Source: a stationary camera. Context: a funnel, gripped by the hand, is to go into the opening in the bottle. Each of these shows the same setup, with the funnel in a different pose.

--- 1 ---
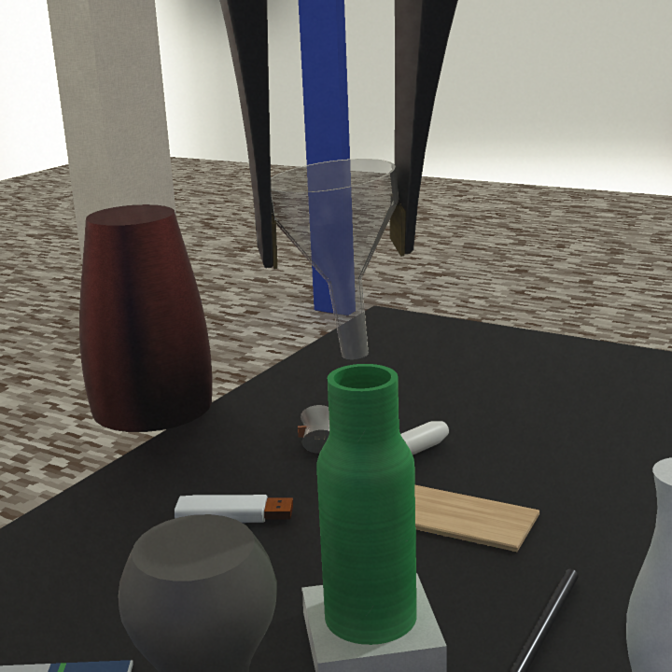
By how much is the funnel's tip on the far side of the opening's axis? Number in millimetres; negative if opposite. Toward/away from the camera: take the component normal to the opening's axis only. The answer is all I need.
-4
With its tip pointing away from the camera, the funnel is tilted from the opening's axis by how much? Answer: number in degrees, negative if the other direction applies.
1
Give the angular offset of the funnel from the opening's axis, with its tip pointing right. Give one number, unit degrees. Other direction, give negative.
5
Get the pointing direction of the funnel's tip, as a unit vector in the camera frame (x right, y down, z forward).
[0.14, 0.92, 0.37]
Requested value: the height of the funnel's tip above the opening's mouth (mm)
10 mm

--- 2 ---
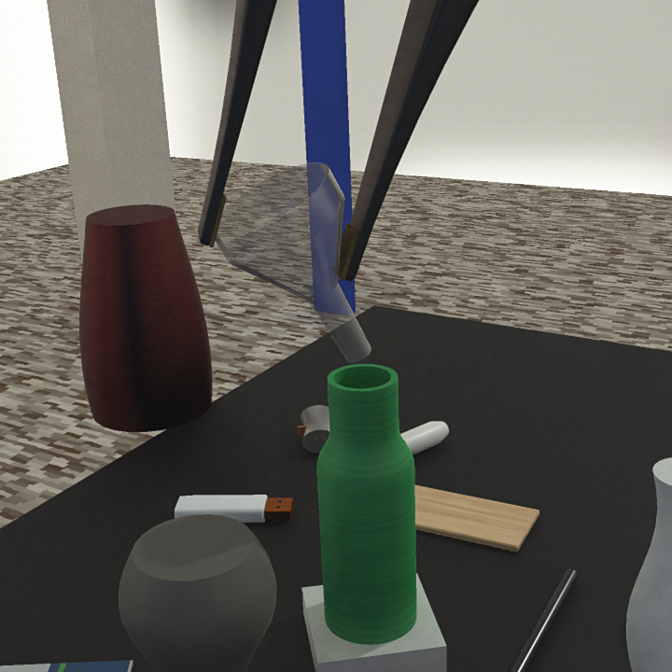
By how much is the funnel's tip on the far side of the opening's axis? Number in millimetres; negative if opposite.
-8
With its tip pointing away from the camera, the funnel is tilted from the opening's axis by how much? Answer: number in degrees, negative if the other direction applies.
9
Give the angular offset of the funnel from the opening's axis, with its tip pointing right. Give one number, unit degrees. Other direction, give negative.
25
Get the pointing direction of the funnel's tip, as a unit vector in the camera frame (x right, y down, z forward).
[0.46, 0.77, 0.44]
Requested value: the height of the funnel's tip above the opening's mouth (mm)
11 mm

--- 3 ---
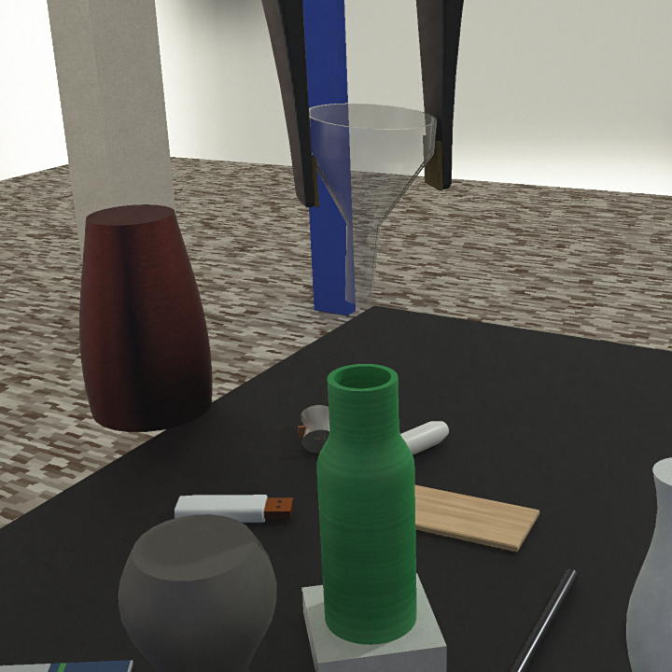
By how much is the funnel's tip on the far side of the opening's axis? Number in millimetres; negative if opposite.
2
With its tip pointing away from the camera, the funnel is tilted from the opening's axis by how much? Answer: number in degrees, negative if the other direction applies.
3
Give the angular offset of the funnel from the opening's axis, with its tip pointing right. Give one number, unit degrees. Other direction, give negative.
-5
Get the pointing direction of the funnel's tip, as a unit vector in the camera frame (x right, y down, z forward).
[-0.05, 0.92, 0.39]
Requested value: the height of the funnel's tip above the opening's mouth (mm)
27 mm

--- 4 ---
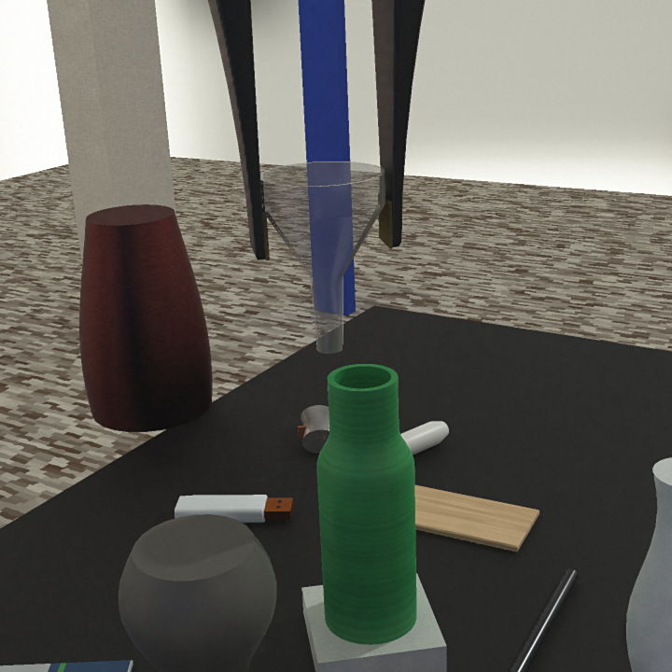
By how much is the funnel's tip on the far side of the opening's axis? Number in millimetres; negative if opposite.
7
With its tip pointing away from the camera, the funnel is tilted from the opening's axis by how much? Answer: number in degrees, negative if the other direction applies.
0
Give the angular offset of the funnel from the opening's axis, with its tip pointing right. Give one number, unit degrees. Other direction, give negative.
0
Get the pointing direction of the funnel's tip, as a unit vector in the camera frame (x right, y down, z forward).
[0.04, 0.94, 0.35]
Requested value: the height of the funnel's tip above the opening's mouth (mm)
8 mm

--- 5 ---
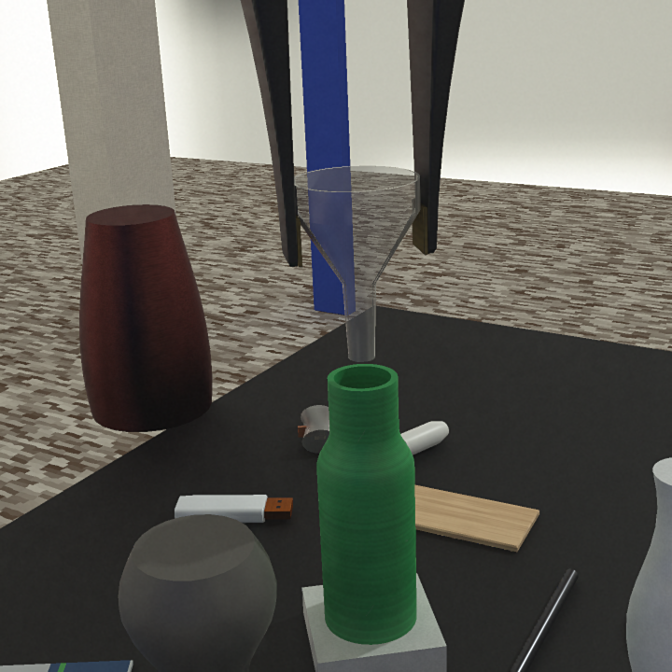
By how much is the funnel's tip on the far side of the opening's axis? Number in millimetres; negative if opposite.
0
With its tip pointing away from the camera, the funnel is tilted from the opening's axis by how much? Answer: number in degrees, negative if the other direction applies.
0
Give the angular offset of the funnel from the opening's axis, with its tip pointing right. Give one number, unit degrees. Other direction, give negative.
0
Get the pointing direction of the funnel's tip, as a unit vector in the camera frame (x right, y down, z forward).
[0.04, 0.94, 0.35]
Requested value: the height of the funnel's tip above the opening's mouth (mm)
7 mm

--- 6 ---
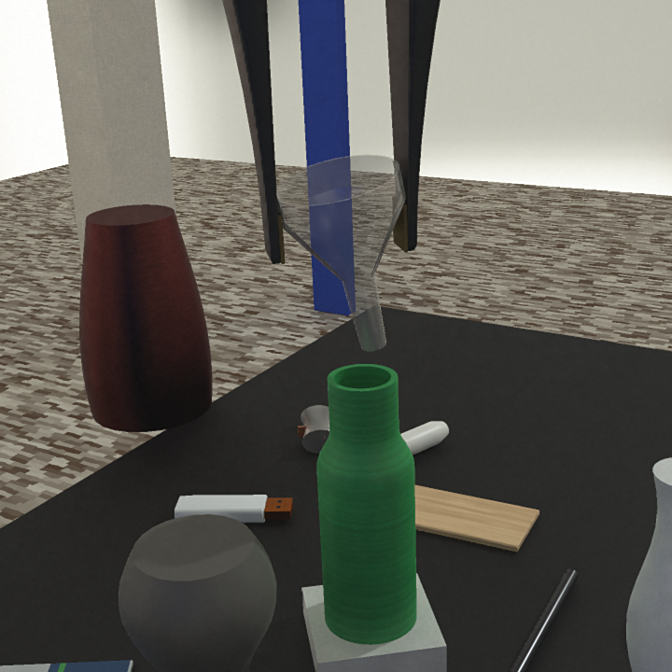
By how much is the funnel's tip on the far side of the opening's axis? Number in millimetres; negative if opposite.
7
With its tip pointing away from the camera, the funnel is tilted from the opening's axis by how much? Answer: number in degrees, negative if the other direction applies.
8
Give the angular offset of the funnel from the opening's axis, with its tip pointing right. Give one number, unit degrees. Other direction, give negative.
10
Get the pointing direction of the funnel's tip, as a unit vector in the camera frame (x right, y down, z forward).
[0.21, 0.86, 0.47]
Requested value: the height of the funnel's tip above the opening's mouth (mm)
9 mm

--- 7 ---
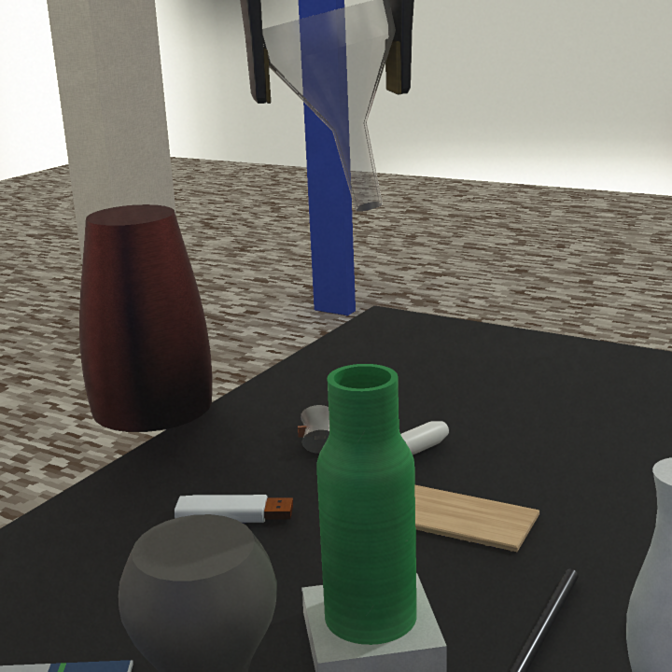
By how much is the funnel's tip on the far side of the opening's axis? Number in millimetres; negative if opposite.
1
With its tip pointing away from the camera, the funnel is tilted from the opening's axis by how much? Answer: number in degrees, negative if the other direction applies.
-2
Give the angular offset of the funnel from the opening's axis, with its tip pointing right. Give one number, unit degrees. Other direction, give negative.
12
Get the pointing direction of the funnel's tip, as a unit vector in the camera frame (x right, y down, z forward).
[0.24, 0.92, 0.30]
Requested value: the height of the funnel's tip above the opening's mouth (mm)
58 mm

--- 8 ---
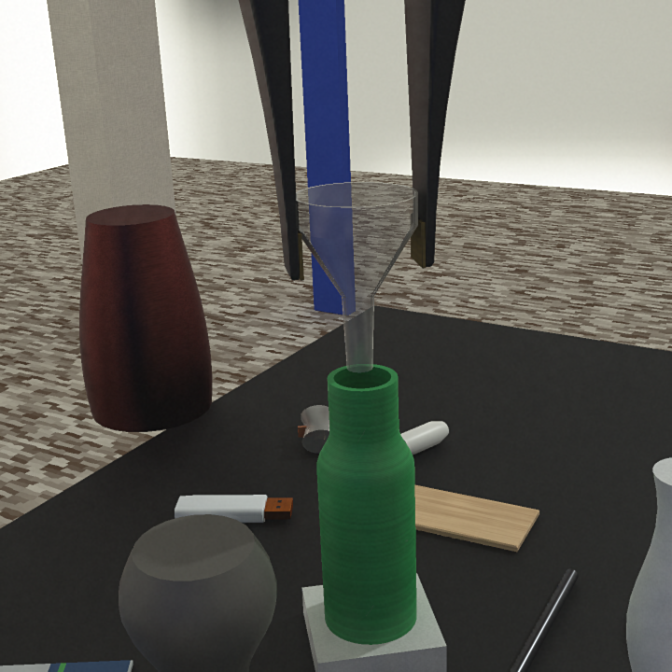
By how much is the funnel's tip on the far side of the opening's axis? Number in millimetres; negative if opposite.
7
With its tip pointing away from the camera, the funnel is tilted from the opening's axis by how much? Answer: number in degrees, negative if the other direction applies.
-1
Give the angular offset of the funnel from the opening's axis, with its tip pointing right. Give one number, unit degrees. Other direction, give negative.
-1
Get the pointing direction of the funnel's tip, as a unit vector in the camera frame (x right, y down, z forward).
[0.03, 0.94, 0.33]
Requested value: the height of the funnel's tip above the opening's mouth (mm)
0 mm
